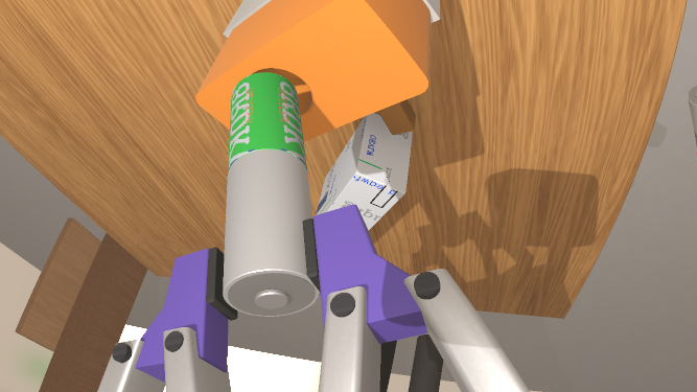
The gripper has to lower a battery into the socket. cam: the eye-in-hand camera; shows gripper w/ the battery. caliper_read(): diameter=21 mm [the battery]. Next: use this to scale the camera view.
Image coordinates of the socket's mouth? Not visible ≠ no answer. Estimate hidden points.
[278, 95]
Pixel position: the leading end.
[264, 99]
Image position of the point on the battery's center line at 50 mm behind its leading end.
[269, 223]
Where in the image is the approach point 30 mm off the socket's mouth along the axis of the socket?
[253, 162]
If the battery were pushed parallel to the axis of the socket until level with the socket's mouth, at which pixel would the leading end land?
[271, 82]
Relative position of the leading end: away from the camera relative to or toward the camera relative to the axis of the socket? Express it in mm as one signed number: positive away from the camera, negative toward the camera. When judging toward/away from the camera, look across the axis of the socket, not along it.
-4
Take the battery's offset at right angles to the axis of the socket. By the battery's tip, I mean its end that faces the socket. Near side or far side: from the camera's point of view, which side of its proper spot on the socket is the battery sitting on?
Near side
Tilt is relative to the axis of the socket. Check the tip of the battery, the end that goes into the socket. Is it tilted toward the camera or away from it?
Away from it
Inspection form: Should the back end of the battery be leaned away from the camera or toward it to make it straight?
The back end should be leaned 12° away from the camera.
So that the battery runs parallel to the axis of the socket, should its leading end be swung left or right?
right
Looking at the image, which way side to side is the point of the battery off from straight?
Left
